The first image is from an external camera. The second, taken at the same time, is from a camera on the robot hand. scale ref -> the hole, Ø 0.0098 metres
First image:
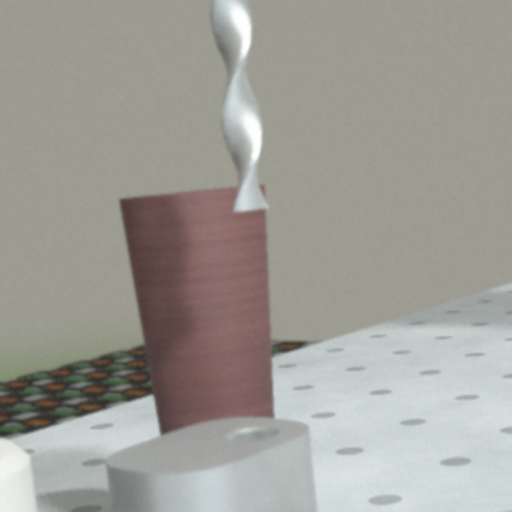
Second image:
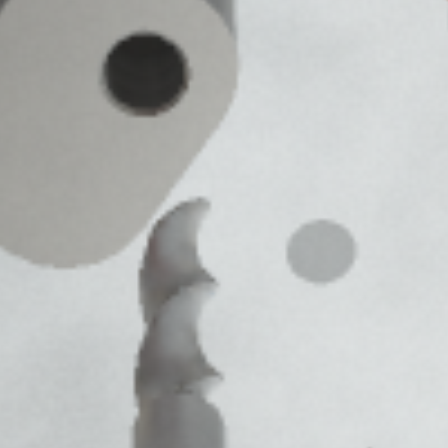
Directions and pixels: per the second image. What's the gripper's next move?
Shift the held drill bit 4.2 mm to the left. Then guide it straight in.
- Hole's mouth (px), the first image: (252, 433)
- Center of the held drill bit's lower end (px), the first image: (250, 209)
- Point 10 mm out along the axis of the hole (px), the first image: (247, 385)
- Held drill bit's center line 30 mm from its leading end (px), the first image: (234, 52)
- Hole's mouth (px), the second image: (143, 73)
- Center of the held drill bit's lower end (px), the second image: (179, 223)
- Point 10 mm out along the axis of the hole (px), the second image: (142, 102)
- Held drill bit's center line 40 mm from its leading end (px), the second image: (179, 405)
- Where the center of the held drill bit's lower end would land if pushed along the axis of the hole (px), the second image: (179, 76)
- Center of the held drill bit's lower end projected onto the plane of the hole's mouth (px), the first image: (273, 432)
